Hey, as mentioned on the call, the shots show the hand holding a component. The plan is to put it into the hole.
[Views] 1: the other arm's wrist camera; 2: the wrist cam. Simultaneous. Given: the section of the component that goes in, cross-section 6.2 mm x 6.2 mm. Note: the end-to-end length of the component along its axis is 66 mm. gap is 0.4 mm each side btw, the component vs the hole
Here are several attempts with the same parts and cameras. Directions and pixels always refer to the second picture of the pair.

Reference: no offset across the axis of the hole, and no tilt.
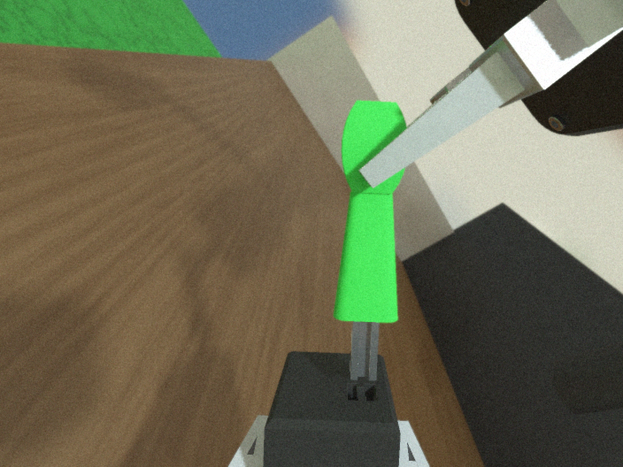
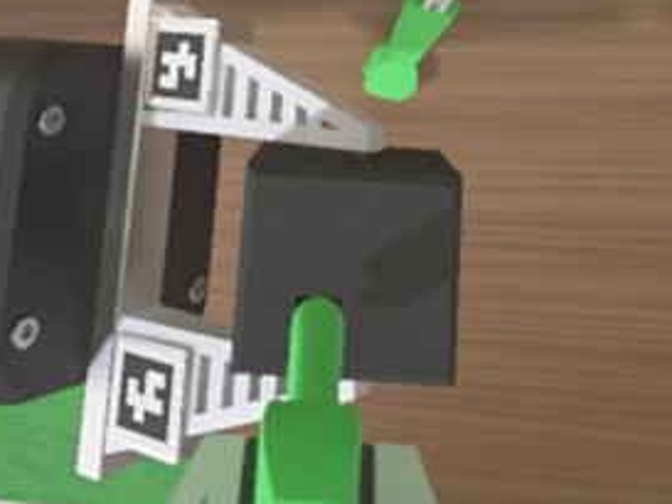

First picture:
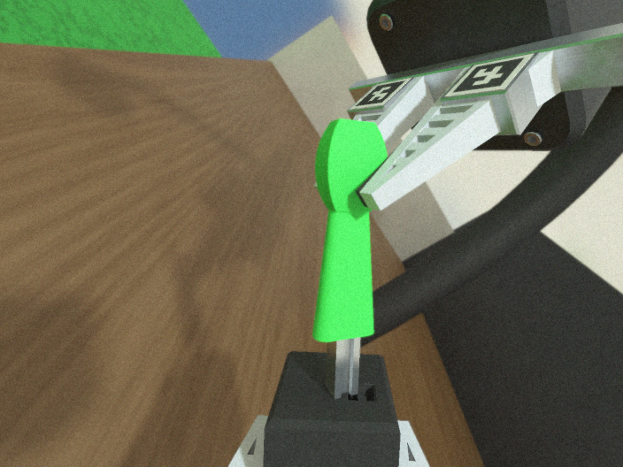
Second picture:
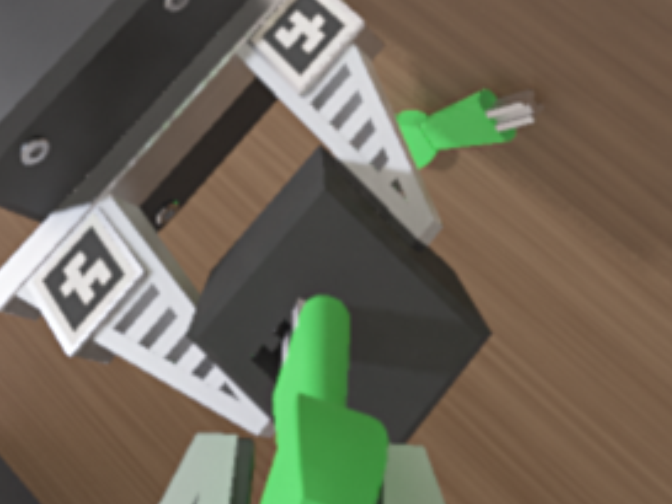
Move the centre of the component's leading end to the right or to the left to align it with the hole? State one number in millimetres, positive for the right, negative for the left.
-3
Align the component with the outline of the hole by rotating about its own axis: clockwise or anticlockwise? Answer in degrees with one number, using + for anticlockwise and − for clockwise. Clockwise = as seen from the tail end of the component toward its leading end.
-24
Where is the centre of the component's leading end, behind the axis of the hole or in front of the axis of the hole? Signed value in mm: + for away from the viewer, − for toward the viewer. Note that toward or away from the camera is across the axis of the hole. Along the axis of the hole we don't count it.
-4

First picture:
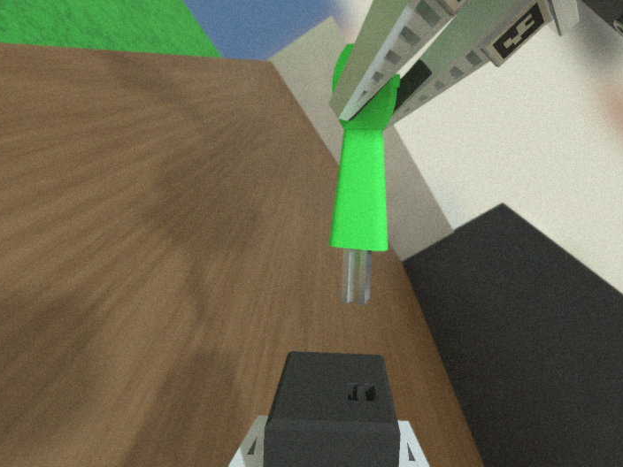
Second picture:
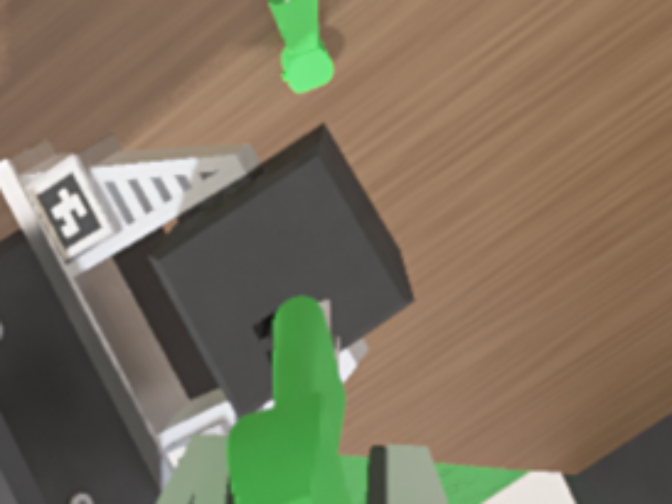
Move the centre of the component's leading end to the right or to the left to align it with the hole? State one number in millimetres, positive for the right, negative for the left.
-5
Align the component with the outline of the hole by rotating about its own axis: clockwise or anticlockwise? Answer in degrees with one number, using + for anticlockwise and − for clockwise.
16
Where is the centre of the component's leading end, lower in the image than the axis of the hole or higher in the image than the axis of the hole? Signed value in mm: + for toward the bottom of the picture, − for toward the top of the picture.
-6

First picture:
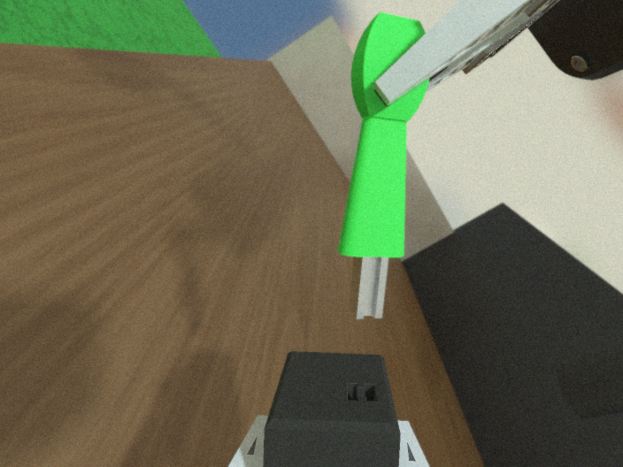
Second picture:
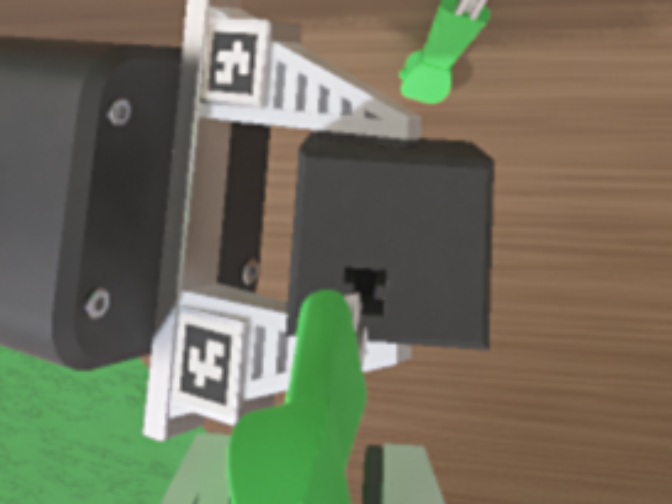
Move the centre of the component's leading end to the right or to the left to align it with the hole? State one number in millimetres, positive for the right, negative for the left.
3
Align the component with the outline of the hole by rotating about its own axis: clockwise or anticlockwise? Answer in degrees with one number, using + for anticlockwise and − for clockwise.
-16
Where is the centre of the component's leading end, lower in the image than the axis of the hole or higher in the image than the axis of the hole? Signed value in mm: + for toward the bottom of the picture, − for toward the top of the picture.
-1

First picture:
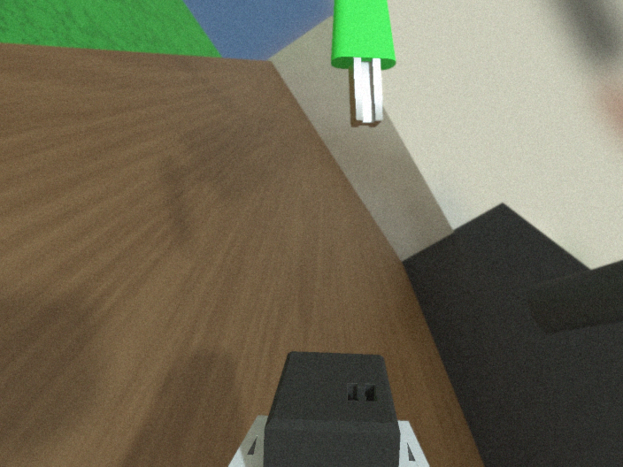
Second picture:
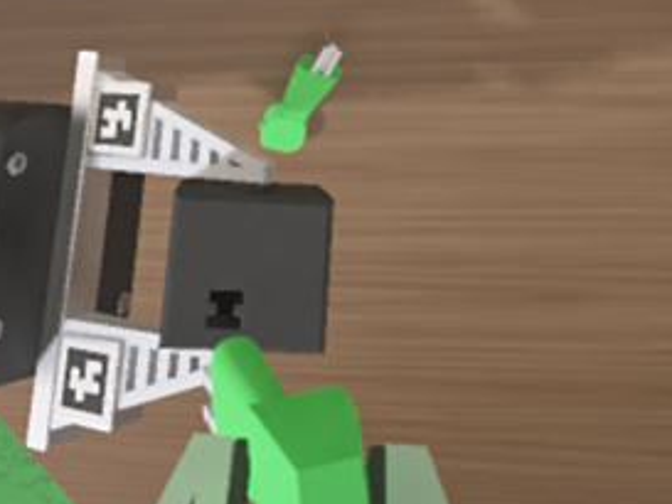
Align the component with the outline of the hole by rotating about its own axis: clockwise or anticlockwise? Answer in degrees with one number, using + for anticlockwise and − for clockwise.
-11
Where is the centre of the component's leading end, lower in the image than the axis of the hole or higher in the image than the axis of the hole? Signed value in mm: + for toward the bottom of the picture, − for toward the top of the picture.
-2

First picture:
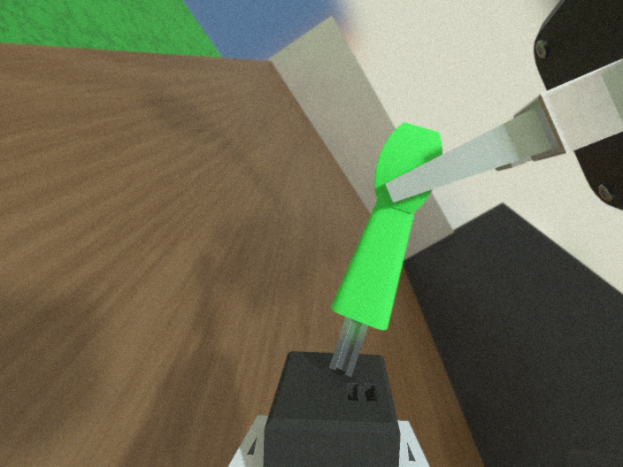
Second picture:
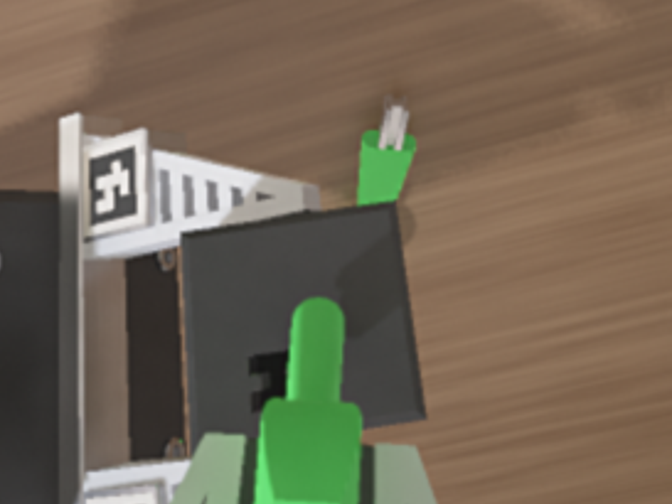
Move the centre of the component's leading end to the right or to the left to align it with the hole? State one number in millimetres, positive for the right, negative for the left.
-6
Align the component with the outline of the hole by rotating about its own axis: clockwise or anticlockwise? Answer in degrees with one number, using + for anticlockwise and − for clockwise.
11
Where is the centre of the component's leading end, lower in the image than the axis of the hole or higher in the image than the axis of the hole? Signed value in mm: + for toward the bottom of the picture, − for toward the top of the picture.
-6
